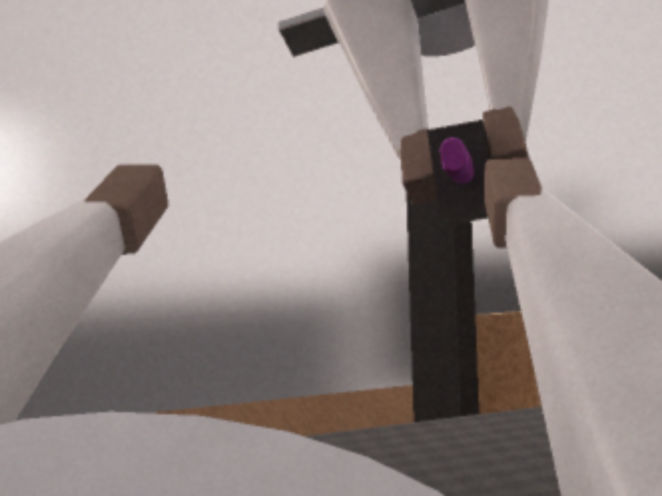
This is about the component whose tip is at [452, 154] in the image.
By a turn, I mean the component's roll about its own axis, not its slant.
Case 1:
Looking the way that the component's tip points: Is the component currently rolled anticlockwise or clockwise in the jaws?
anticlockwise

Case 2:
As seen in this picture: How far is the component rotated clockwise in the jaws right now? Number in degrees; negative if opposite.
+5
